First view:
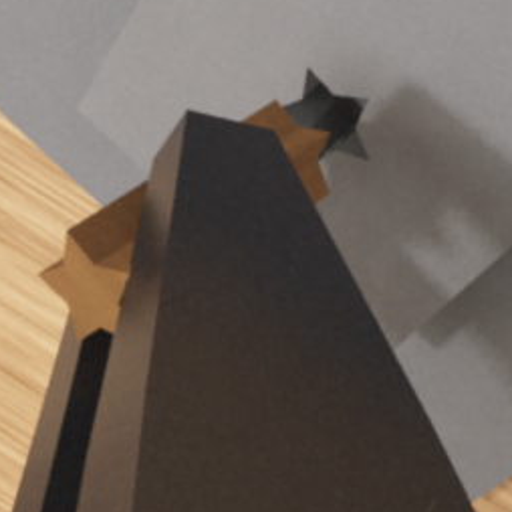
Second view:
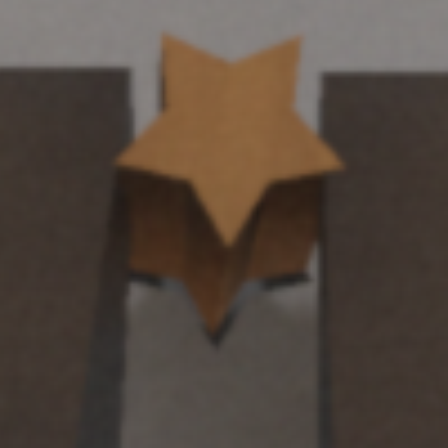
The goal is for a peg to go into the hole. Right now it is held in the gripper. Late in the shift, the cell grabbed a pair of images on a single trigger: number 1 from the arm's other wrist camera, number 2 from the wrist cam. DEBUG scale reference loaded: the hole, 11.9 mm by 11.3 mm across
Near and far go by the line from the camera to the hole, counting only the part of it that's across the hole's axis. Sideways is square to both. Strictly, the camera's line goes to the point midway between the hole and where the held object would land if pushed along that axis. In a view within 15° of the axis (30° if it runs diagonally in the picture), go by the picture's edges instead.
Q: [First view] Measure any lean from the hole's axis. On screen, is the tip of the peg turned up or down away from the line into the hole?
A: down

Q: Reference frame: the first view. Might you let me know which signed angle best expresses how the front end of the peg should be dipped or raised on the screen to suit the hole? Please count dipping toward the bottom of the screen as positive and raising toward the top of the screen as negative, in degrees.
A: -6°
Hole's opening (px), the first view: (326, 120)
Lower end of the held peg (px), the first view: (291, 152)
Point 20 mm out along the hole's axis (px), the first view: (228, 215)
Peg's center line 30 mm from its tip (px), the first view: (101, 284)
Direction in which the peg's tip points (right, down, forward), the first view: [0.54, -0.42, 0.73]
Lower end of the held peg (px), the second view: (213, 238)
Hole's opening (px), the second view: (217, 248)
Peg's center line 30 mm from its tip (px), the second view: (229, 135)
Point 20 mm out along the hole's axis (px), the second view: (210, 226)
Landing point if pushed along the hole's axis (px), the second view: (216, 245)
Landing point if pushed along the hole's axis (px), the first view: (324, 120)

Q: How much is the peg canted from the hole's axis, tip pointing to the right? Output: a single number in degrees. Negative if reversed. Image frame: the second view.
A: -2

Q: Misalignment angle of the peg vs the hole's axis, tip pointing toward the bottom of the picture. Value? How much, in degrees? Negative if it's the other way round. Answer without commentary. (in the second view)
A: 6

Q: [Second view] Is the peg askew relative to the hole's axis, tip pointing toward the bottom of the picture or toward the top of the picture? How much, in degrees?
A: Down, 6°
